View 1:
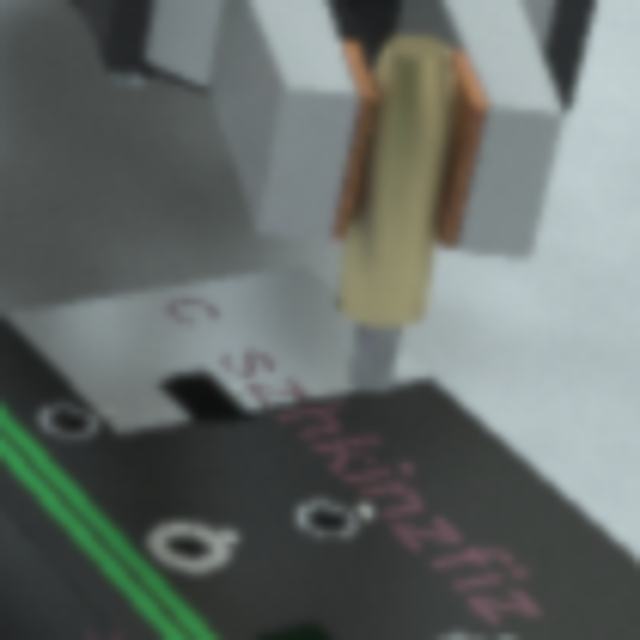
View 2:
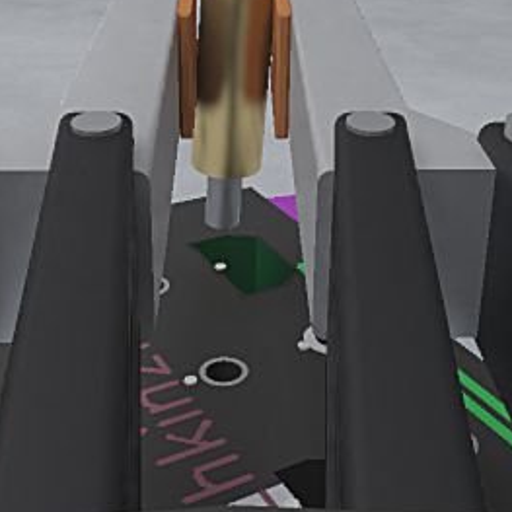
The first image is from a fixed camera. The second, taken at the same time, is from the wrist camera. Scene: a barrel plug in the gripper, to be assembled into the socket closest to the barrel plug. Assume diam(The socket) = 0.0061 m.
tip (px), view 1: (370, 387)
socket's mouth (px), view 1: (327, 520)
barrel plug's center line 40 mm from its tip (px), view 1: (412, 86)
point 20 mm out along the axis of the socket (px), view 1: (357, 389)
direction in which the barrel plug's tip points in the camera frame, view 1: [0.00, 0.86, 0.52]
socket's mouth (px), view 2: (223, 371)
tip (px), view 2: (221, 225)
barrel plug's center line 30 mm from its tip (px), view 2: (234, 48)
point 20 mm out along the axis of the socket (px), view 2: (223, 259)
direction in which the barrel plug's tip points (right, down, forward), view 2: [-0.08, 0.93, 0.35]
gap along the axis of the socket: 23.4 mm
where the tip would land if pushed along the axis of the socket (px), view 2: (221, 353)
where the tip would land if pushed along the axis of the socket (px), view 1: (334, 542)
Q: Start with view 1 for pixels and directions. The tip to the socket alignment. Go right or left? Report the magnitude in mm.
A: left, 1.4 mm
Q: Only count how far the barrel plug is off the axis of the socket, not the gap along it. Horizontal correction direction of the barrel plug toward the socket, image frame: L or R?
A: L
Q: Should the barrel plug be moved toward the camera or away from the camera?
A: away from the camera
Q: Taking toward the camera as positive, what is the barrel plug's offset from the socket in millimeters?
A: 4.9 mm
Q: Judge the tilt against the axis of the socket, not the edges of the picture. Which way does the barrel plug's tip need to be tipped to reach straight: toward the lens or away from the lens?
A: Away from the lens, by 3°.
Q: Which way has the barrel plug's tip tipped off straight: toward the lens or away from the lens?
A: Toward the lens, by 3°.
